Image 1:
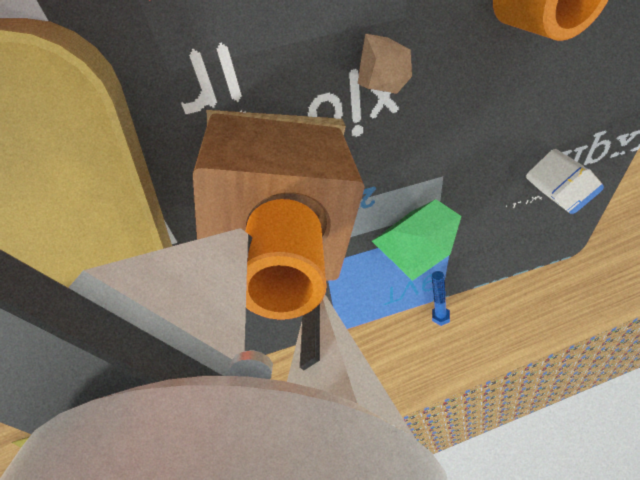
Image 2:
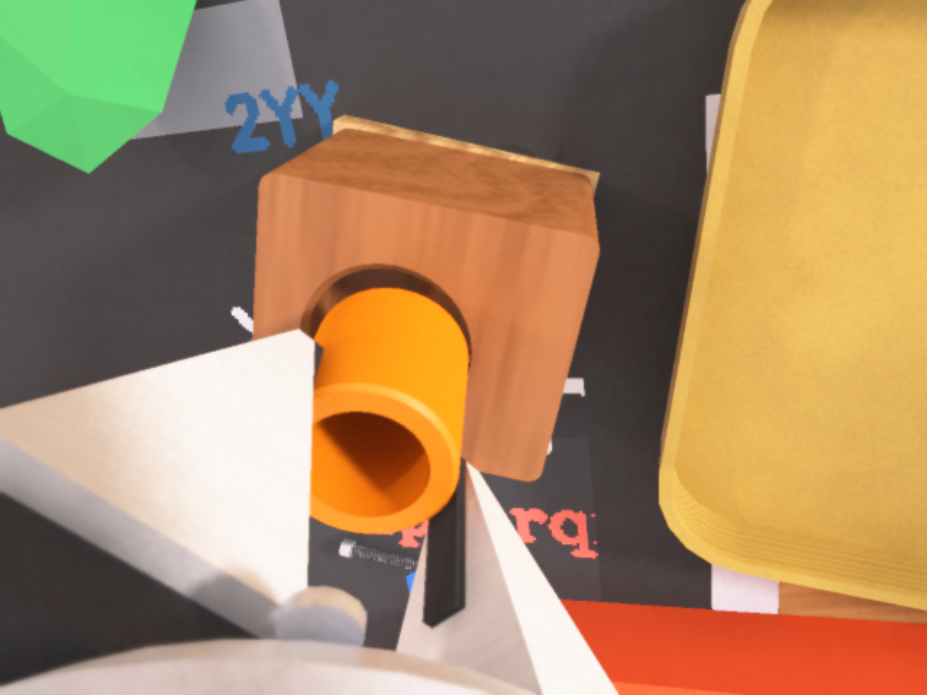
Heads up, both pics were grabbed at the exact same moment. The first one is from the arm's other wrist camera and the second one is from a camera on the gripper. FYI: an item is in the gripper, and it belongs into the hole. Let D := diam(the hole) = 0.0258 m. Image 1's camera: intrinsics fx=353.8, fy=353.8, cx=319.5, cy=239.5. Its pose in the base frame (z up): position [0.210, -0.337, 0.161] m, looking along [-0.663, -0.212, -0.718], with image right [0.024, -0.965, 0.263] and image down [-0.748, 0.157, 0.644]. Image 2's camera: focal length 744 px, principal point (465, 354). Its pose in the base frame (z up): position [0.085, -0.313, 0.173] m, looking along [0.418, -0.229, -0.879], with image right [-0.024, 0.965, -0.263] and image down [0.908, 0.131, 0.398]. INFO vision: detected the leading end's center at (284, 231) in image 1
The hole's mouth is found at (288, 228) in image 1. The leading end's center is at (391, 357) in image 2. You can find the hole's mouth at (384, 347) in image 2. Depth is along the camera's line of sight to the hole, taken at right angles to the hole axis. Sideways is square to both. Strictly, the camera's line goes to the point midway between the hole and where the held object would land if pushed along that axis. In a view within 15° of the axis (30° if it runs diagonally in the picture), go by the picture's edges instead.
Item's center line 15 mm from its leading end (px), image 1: (282, 261)
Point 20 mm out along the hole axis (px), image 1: (292, 271)
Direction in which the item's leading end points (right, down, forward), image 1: [-0.05, -0.59, 0.81]
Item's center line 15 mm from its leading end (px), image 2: (377, 412)
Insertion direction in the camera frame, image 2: [0.12, -0.43, 0.89]
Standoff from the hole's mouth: 2.5 mm
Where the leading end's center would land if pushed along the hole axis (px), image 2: (394, 351)
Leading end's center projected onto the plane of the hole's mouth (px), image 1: (283, 227)
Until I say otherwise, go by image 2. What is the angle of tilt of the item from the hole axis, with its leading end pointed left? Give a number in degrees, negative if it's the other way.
6.0
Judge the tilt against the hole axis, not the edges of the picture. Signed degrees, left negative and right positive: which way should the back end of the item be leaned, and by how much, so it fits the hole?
-6.0°
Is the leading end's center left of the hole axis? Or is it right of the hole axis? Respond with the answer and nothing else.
Right
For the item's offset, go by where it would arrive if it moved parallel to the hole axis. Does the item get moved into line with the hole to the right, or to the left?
left
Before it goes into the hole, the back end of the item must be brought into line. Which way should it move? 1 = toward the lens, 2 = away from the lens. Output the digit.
1
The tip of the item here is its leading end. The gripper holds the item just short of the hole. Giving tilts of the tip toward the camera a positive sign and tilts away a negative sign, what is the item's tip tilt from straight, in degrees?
+2.1°
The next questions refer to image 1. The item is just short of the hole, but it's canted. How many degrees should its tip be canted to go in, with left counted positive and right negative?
+4.4°
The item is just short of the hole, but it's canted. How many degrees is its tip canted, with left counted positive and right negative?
-4.4°
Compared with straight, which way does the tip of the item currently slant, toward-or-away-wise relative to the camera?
Away from the camera
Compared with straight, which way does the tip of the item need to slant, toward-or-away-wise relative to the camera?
Toward the camera
